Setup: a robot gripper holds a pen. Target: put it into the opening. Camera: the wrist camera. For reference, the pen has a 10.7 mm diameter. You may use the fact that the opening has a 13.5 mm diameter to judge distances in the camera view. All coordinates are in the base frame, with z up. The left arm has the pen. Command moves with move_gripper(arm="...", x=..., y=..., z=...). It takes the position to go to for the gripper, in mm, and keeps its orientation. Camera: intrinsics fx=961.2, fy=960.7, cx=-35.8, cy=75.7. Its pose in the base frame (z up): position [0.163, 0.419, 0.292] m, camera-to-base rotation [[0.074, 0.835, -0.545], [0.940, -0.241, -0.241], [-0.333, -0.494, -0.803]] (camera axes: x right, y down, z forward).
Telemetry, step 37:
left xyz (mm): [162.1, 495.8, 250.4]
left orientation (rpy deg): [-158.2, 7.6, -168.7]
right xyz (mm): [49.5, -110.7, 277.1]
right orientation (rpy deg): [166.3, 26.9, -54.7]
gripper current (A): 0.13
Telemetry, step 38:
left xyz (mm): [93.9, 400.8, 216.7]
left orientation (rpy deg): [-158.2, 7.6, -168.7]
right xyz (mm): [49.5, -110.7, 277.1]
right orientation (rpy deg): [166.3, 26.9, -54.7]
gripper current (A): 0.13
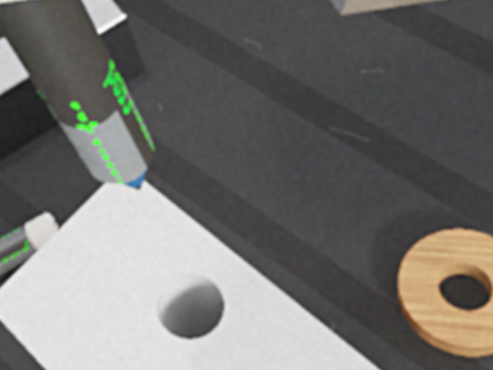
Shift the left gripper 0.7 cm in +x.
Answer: move_gripper(arm="left", x=100.9, y=400.8, z=216.7)
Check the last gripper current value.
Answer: 0.13 A
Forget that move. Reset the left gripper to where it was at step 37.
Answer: move_gripper(arm="left", x=162.1, y=495.8, z=250.4)
